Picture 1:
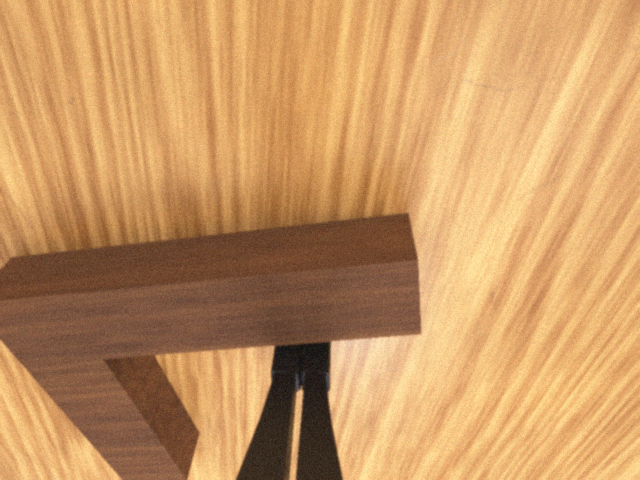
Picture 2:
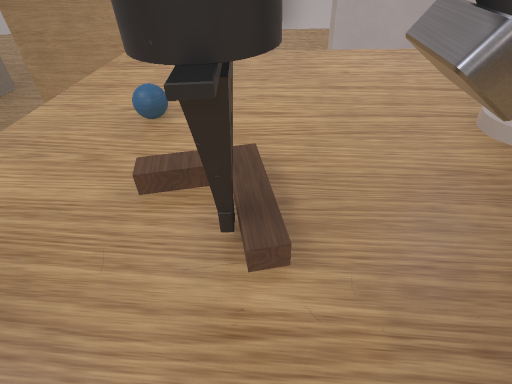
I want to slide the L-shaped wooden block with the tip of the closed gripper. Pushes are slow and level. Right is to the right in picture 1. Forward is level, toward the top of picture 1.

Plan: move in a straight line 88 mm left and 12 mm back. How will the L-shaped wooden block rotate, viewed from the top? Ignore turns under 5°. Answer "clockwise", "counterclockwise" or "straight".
straight

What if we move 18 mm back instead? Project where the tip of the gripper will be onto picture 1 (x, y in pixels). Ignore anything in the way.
(305, 370)

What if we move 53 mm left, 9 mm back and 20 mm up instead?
(122, 399)
